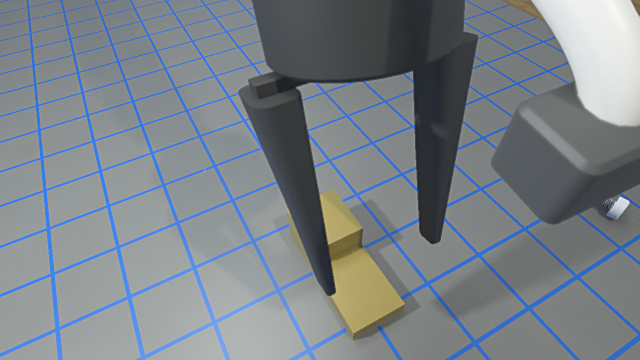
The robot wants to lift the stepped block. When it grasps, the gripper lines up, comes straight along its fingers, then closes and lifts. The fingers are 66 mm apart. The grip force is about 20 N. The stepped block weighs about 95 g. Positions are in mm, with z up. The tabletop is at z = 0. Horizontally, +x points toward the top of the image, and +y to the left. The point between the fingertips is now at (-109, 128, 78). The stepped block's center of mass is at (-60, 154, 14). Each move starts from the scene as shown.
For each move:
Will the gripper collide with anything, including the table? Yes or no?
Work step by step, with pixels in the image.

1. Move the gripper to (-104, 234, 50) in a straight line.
Path of the gripper's tip: (380, 261) to (215, 279)
Height above the table: 78 mm to 50 mm
Nothing is in the way.
Answer: No

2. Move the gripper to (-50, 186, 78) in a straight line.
Path of the gripper's tip: (380, 261) to (288, 187)
Height above the table: 78 mm to 78 mm
Nothing is in the way.
Answer: No
